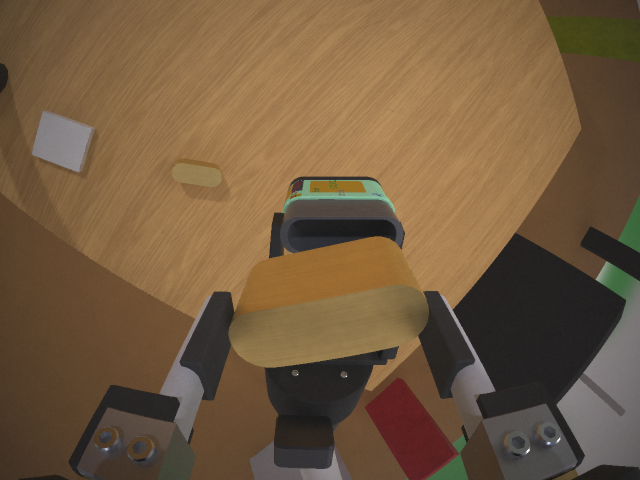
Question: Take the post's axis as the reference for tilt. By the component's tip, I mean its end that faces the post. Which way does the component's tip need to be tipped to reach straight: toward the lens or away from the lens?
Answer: Toward the lens, by 3°.

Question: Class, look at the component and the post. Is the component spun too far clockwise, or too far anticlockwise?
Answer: anticlockwise

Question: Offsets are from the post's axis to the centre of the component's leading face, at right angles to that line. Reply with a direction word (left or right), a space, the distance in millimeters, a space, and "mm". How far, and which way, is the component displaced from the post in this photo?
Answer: left 8.2 mm

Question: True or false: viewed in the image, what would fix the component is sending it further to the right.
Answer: True

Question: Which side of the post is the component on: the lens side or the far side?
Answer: the far side

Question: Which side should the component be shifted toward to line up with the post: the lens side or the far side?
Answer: the lens side

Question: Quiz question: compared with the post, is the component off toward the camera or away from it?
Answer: Away from it

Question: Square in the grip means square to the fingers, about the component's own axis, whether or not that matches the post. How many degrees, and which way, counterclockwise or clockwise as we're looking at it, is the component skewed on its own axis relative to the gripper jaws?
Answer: 13 degrees counterclockwise
